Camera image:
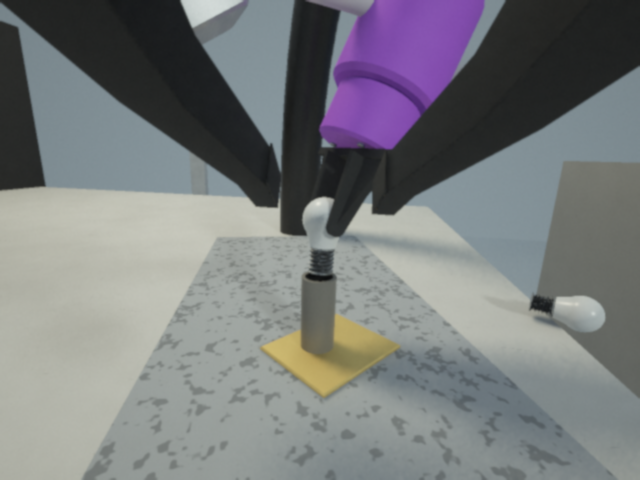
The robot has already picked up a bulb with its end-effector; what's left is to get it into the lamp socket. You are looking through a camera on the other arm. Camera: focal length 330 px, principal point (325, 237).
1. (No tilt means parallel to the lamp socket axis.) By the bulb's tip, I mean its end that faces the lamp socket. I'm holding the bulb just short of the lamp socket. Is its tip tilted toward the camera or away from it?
Toward the camera.
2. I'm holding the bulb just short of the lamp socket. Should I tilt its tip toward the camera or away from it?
Away from the camera.
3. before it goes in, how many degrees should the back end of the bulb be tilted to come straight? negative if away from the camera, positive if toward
+5.4°
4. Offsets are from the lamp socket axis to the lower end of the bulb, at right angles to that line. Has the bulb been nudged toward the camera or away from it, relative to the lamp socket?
Away from it
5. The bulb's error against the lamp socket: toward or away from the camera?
Away
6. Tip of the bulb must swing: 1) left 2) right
2
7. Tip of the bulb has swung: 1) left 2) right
1
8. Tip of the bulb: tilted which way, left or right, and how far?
2.4° to the left
